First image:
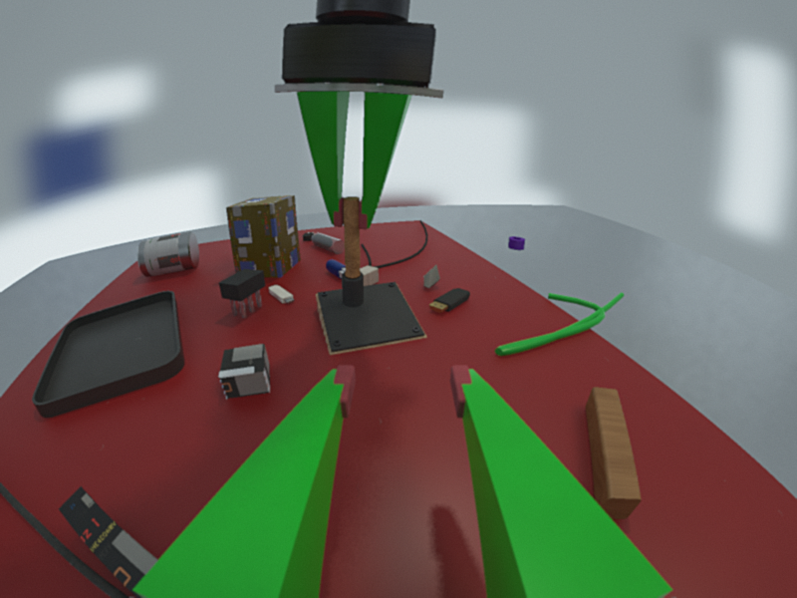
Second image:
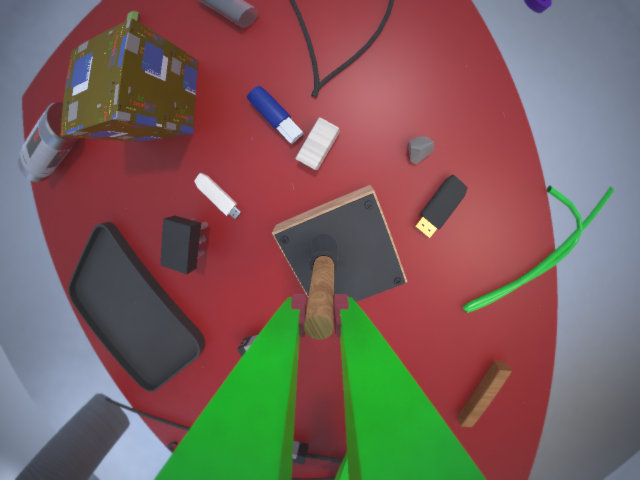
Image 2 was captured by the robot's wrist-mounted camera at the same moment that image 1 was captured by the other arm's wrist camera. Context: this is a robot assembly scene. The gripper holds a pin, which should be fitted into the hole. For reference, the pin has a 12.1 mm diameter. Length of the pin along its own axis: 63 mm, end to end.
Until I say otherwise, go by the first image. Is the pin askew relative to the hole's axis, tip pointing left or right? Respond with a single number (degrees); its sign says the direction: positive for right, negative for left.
0

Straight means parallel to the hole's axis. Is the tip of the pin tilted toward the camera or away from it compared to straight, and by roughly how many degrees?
Toward the camera, 5°

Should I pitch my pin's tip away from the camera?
Yes.

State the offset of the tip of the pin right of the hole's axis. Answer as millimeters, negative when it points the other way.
0.2

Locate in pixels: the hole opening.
(352, 275)

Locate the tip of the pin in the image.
(352, 274)

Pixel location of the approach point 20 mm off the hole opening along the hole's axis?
(352, 253)

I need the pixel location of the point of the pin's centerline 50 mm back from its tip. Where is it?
(351, 215)

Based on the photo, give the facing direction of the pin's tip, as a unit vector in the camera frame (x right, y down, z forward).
[-0.05, 0.86, 0.52]

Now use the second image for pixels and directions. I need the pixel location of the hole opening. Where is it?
(323, 264)

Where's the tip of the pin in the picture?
(323, 265)

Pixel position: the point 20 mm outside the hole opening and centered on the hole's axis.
(323, 281)

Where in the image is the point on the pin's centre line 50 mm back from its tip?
(320, 310)

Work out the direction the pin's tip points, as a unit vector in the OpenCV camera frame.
[0.05, -0.32, 0.95]

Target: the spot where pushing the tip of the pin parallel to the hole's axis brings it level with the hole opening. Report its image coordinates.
(323, 264)

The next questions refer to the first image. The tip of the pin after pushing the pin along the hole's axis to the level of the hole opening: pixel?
(352, 275)
